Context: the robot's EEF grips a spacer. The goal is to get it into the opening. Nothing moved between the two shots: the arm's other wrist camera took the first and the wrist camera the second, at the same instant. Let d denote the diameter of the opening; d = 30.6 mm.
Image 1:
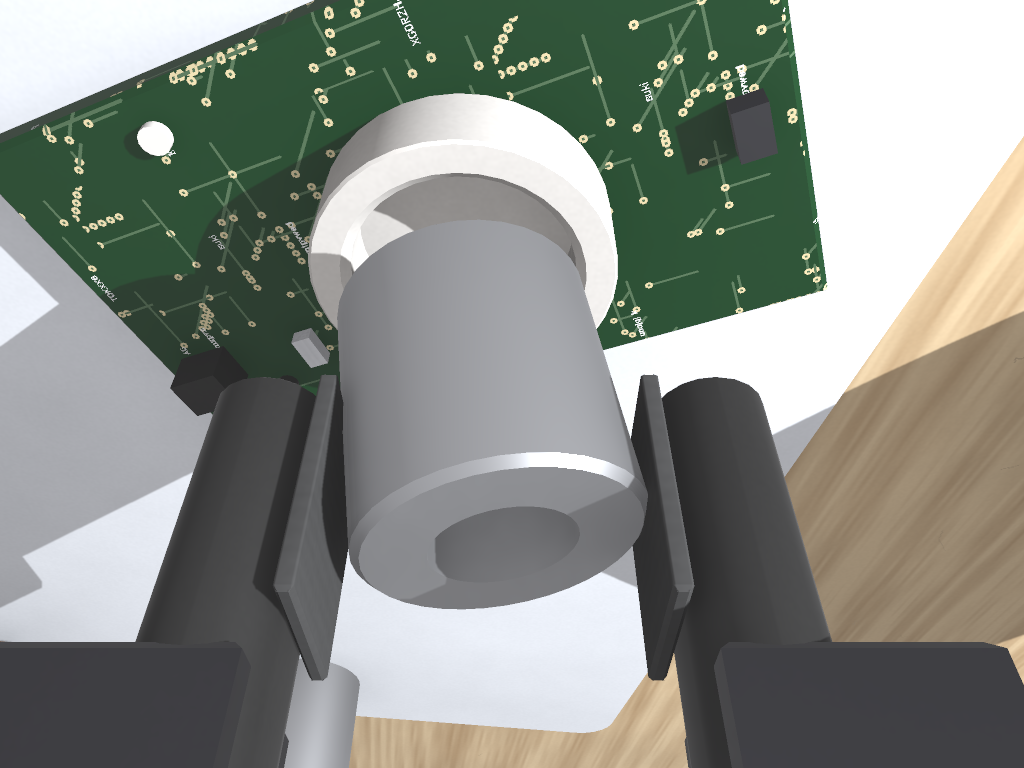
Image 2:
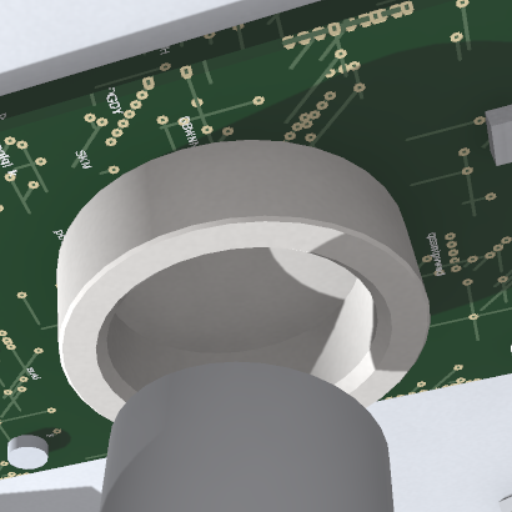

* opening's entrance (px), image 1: (463, 280)
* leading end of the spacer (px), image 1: (462, 316)
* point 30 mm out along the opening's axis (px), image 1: (452, 452)
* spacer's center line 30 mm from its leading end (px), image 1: (501, 534)
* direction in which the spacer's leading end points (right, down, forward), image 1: [-0.17, -0.77, 0.61]
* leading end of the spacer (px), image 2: (246, 457)
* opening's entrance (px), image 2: (242, 346)
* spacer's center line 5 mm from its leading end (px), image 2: (244, 495)
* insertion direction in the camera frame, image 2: [0.00, -0.71, 0.70]
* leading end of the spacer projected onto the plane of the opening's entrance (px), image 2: (232, 368)
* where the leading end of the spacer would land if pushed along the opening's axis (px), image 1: (466, 256)

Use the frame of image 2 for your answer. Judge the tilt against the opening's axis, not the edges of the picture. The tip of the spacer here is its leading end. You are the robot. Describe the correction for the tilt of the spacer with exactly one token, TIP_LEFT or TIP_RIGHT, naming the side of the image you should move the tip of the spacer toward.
TIP_LEFT

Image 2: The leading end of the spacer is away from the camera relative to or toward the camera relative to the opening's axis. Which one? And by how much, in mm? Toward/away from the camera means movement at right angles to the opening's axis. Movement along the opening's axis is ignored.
away, 3.9 mm

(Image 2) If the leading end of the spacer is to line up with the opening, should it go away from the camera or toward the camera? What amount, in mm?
toward, 3.9 mm

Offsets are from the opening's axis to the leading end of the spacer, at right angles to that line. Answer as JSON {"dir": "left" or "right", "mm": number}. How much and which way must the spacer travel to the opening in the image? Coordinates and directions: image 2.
{"dir": "right", "mm": 1.5}

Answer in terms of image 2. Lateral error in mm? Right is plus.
-1.5 mm

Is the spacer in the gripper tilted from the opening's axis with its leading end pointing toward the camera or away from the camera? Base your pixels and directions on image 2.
away

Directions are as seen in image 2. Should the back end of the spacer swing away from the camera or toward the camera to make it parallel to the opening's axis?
away

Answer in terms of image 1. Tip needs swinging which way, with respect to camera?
Away from the camera.

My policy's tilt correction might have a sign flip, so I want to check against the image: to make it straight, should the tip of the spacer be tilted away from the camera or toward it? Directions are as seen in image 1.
The tip should be tilted away from the camera.
